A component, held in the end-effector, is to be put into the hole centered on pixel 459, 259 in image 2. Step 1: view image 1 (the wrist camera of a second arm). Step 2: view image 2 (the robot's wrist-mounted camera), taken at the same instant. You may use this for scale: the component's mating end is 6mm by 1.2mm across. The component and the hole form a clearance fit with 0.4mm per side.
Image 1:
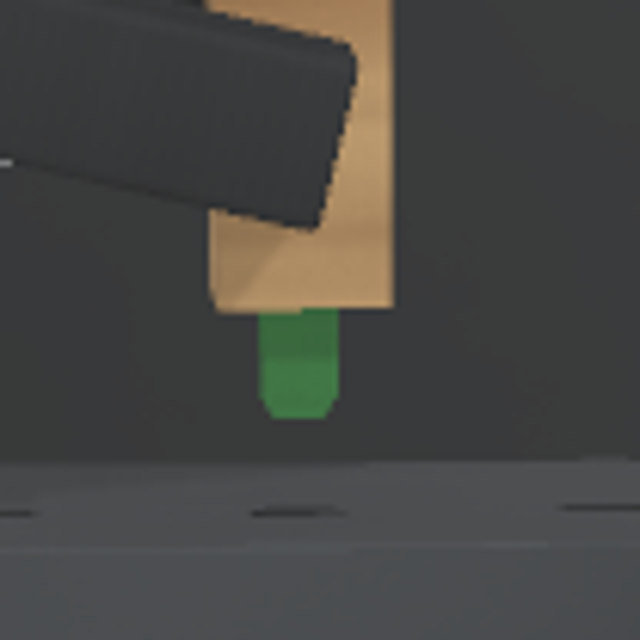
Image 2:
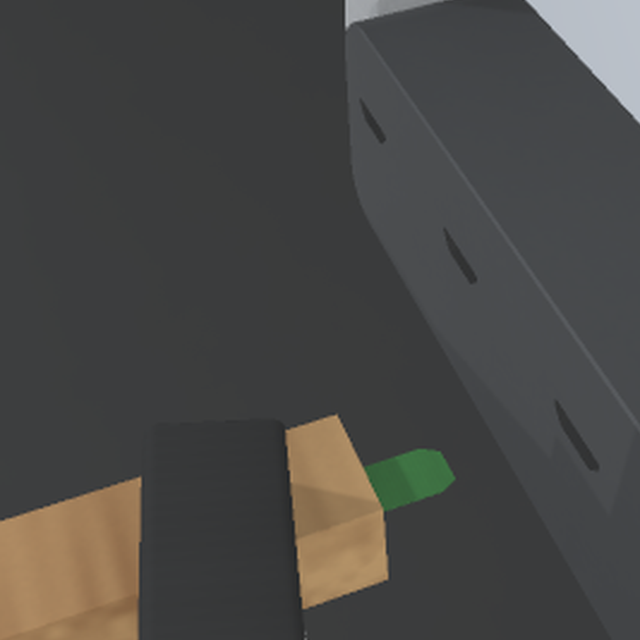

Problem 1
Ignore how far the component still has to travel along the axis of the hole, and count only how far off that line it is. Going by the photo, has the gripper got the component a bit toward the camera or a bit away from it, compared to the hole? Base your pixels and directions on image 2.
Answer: A bit away from the camera, 25.0 mm.

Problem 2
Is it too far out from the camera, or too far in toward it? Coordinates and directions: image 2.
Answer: Too far out from the camera, 25.0 mm.

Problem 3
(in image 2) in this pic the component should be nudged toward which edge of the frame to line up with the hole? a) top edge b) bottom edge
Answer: a

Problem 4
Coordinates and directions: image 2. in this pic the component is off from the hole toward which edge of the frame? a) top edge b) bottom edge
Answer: b
